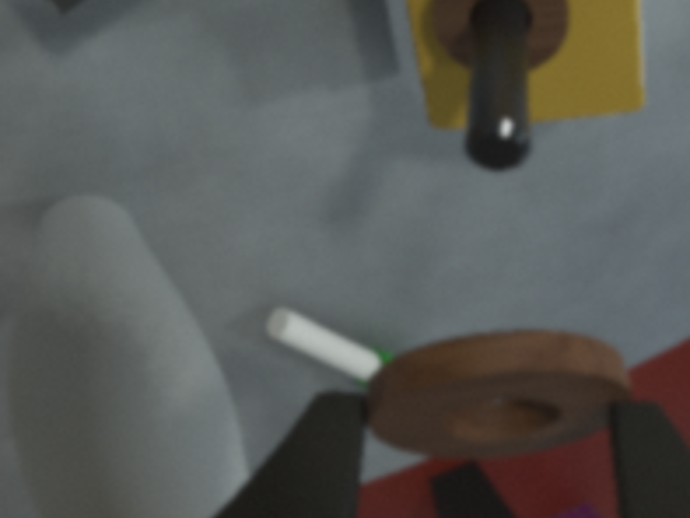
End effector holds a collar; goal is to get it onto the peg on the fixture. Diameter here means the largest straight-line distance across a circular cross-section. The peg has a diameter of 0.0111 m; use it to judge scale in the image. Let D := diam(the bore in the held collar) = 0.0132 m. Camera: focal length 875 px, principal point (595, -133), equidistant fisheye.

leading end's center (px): (495, 382)
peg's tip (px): (497, 152)
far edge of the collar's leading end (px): (491, 423)
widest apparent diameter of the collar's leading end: 258 px
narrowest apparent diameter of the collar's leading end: 92 px
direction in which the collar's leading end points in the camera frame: [-0.19, -0.57, 0.80]
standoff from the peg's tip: 53.0 mm
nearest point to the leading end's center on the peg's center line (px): (494, 418)
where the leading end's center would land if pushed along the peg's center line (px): (499, 116)
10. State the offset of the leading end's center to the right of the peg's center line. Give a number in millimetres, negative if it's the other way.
0.2
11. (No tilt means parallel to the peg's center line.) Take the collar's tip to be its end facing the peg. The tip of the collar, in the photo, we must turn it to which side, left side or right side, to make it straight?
right
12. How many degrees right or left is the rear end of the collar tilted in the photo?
8° right.
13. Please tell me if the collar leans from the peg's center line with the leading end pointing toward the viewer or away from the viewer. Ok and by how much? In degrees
toward, 15 degrees
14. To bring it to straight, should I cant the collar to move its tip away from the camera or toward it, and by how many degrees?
Tip away from the camera, 15°
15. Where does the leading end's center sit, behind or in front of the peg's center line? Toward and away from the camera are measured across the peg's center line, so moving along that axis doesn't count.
in front
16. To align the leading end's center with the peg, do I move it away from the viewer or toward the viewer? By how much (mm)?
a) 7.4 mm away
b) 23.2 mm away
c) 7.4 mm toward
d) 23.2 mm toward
a
